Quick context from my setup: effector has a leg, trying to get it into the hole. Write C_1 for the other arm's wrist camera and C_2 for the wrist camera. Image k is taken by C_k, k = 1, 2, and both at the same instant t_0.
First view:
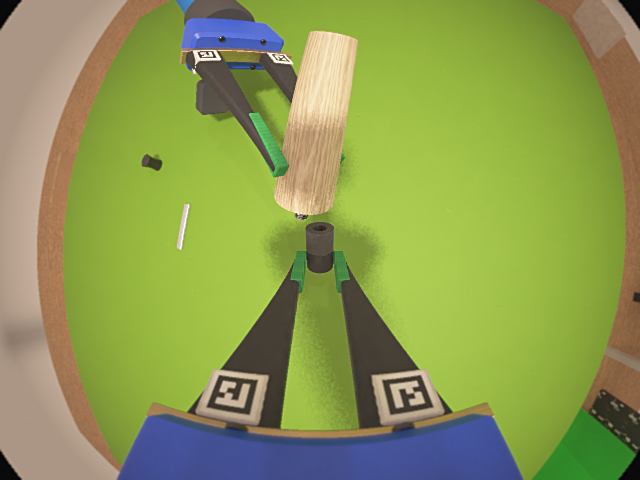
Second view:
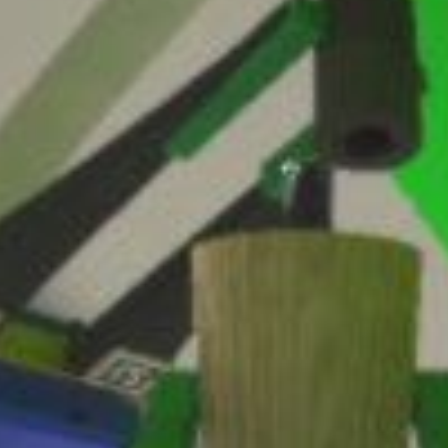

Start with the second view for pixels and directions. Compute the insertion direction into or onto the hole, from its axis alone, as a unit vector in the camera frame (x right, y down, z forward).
[0.00, -0.92, 0.38]
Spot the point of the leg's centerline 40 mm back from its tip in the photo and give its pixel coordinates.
[305, 436]
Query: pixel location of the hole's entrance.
[368, 143]
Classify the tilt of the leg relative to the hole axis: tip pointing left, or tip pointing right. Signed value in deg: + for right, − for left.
1
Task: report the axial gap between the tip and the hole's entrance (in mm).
8.1 mm
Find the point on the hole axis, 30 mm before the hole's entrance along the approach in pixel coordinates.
[373, 316]
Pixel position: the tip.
[309, 165]
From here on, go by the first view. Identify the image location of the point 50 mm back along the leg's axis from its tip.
[314, 134]
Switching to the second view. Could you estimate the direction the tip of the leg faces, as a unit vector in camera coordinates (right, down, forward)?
[0.01, -0.99, 0.10]
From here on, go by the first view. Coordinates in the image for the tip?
[301, 216]
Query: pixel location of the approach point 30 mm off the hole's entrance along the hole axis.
[319, 179]
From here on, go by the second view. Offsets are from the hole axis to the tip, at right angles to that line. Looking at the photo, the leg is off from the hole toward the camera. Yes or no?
Yes
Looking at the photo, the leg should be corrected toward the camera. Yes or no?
No
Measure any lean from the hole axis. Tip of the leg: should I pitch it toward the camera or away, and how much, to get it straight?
Away, 17°
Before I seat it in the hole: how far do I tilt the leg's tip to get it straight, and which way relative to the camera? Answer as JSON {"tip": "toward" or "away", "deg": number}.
{"tip": "away", "deg": 17}
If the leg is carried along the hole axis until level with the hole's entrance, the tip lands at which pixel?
[309, 121]
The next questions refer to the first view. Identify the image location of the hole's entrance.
[319, 227]
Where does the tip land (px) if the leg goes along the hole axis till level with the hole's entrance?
[301, 228]
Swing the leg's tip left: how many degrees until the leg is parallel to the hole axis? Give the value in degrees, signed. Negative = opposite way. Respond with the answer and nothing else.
-10
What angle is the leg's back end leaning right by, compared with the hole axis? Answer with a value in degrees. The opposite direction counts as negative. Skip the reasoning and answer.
10
